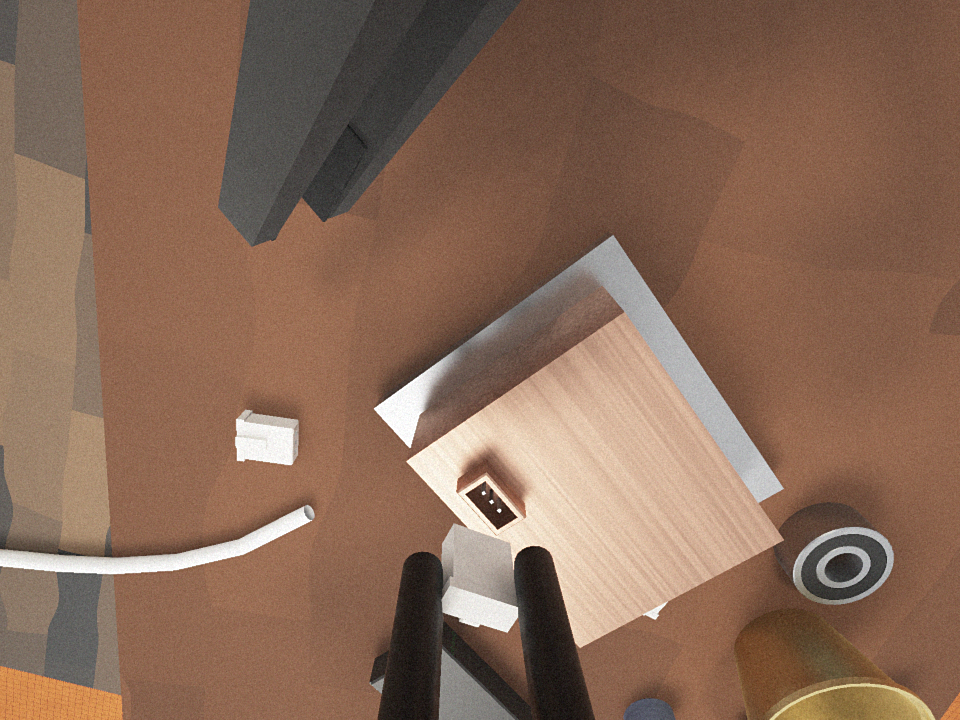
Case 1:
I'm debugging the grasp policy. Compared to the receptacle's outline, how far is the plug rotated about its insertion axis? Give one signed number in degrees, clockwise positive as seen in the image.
-27°
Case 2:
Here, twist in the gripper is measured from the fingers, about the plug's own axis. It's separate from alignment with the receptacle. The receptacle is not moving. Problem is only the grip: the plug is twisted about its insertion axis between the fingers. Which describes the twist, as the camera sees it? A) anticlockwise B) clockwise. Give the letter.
B
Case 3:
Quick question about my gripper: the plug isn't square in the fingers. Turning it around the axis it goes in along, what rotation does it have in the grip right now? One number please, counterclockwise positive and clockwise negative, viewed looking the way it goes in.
-28°
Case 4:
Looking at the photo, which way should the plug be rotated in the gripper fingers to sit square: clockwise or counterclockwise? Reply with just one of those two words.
counterclockwise
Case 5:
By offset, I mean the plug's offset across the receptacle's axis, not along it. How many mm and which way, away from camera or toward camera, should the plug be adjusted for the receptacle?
5.2 mm away from the camera.
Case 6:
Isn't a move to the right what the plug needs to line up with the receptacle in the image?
Yes
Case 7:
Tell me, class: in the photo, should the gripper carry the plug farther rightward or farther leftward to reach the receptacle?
It should carry it farther rightward.
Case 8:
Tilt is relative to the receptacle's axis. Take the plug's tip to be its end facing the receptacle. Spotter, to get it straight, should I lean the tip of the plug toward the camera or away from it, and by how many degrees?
Away from the camera, 3°
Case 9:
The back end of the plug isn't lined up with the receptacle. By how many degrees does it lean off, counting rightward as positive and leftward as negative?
+3°
